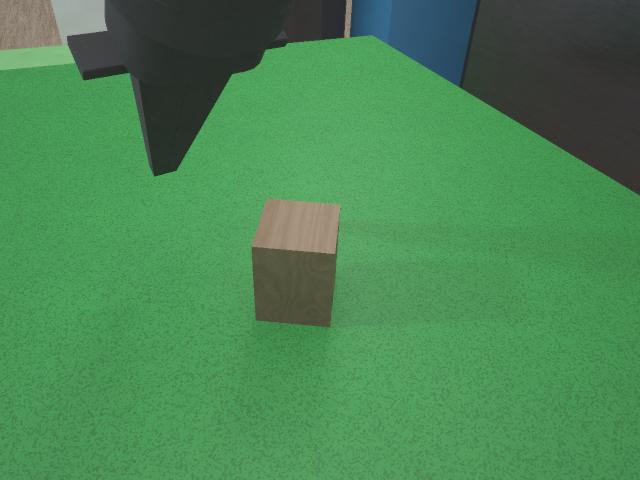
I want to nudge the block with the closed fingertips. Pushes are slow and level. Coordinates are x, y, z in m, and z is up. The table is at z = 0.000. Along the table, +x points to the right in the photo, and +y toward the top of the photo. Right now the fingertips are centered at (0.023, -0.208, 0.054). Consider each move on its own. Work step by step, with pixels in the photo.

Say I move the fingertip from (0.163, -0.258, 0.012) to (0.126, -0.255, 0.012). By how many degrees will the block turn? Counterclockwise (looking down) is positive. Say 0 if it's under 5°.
Center of mass: (298, 262)
Path: (380, 276) to (320, 271)
Looking along the push, its line passes 0.012 m right of the center of mass.
Pushing on the right turns it counterclockwise.
Answer: 15

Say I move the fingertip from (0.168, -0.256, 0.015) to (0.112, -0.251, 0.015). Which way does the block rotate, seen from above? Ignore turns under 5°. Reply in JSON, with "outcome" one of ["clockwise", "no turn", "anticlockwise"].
Center of mass: (298, 262)
Path: (388, 271) to (298, 263)
Looking along the push, its line passes 0.014 m right of the center of mass.
Pushing on the right turns it counterclockwise.
Answer: {"outcome": "anticlockwise"}

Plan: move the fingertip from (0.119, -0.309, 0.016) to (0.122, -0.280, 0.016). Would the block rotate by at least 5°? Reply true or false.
Center of mass: (298, 262)
Path: (308, 331) to (314, 294)
Looking along the push, its line passes 0.011 m right of the center of mass.
Pushing on the right turns it counterclockwise.
Answer: true
